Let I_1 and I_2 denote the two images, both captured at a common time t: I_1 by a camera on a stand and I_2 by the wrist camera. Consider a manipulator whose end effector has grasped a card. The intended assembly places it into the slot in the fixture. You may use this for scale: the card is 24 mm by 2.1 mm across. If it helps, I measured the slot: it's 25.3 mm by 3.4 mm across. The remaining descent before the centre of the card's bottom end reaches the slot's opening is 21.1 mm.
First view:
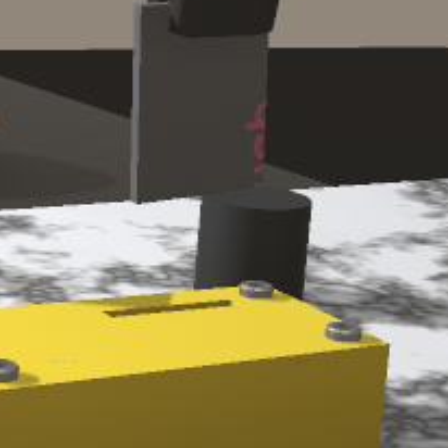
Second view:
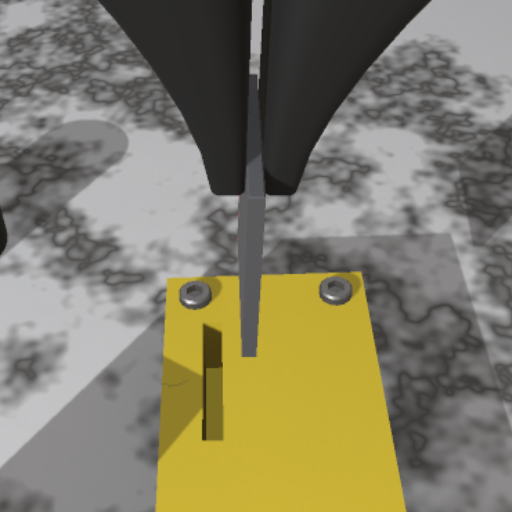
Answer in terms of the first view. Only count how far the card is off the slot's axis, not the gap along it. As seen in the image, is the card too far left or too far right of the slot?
Too far right
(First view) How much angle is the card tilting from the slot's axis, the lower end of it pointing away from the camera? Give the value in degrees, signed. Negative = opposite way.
4
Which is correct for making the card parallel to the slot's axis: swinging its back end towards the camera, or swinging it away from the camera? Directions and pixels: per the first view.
Away
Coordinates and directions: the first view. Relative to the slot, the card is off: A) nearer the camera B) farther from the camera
A
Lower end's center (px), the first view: (197, 194)
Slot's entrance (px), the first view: (172, 308)
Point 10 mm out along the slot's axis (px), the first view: (177, 250)
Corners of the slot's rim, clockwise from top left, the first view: (101, 311), (230, 299), (240, 304), (111, 317)
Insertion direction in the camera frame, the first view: [-0.09, 0.98, 0.19]
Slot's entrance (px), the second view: (212, 377)
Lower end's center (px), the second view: (246, 293)
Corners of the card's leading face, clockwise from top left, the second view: (237, 236), (250, 235), (256, 357), (241, 358)
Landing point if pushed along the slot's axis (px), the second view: (248, 380)
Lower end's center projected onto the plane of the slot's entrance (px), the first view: (187, 318)
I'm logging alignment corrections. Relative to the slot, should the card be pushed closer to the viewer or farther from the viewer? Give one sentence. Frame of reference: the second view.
It should be pushed farther from the viewer.
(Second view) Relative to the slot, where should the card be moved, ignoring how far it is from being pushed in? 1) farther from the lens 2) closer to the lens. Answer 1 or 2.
1
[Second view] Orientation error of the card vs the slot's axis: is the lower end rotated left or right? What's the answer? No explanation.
Left
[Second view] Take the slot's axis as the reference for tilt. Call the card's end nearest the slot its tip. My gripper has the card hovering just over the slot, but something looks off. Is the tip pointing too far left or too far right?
Too far left.
